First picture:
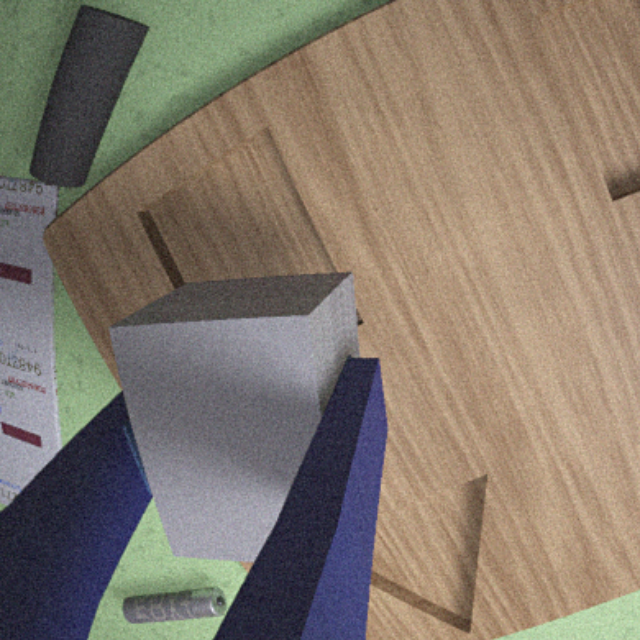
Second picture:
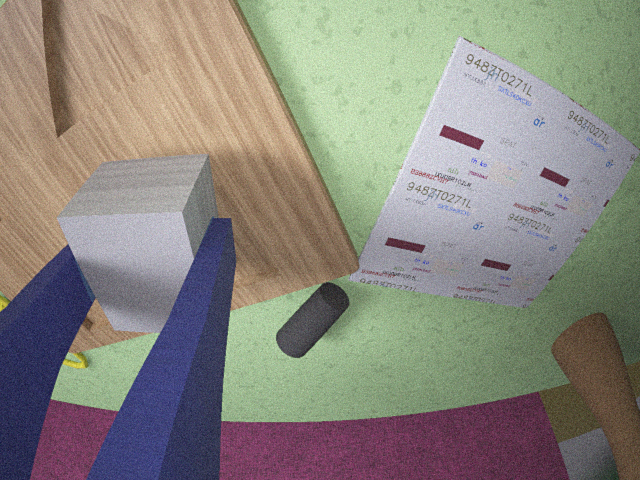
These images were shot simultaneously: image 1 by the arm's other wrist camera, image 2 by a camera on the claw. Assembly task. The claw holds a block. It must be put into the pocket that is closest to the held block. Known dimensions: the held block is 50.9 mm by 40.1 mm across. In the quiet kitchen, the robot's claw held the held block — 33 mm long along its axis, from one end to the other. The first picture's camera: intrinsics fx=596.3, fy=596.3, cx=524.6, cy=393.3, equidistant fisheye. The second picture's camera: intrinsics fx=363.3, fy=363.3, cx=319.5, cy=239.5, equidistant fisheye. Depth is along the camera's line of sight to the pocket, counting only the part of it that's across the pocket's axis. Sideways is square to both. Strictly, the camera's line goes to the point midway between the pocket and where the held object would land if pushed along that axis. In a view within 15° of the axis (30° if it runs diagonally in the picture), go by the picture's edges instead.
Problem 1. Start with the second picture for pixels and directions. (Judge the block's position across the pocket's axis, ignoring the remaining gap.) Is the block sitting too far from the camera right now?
No
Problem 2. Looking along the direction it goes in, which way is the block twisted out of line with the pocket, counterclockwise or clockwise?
It's twisted 23° clockwise out of line.
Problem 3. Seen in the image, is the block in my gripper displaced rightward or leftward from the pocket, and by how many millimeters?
Leftward, 21.5 mm
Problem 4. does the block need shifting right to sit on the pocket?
yes
